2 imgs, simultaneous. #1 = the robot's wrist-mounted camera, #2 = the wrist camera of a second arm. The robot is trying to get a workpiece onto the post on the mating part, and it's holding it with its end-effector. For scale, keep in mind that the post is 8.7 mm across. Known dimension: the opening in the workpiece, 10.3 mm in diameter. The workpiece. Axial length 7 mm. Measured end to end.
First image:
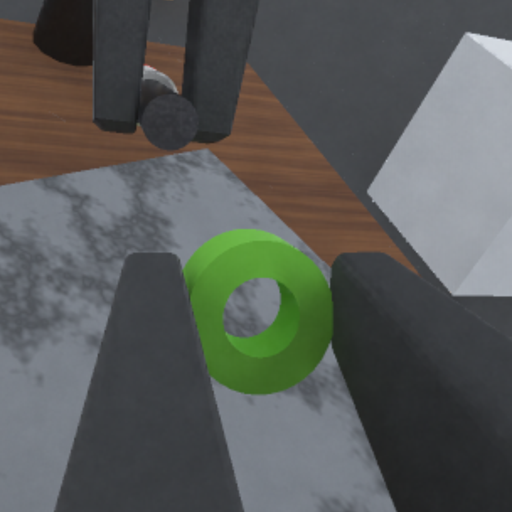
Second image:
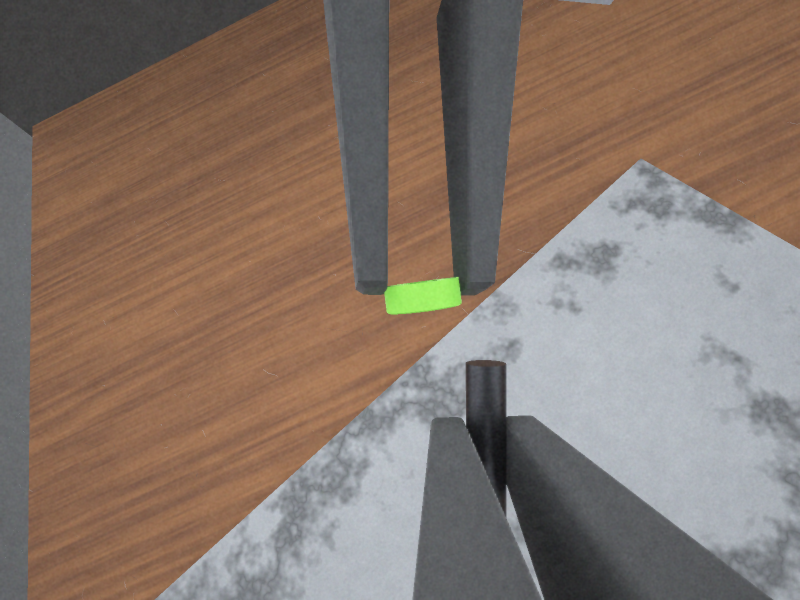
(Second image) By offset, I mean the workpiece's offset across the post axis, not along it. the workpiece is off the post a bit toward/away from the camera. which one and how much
away, 20.8 mm

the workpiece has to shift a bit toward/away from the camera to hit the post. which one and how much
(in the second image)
toward, 20.8 mm

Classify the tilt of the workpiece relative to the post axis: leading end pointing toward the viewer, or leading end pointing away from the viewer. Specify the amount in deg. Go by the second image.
Away, 2 deg

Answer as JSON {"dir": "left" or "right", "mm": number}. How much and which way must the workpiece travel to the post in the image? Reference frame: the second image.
{"dir": "right", "mm": 14.6}

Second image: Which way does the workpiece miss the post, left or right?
left
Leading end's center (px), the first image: (244, 300)
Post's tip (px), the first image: (170, 122)
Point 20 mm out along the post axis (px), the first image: (184, 137)
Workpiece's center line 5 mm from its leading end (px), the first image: (256, 312)
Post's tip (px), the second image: (485, 363)
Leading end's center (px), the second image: (424, 308)
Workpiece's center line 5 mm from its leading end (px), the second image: (421, 290)
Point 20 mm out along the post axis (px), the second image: (485, 271)
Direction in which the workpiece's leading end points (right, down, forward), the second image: [0.13, 0.99, 0.05]
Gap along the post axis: 10.9 mm
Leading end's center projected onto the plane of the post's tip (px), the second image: (424, 349)
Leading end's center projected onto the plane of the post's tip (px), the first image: (231, 276)

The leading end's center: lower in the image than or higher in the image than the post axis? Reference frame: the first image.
Lower

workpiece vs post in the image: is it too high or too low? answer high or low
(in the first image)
low
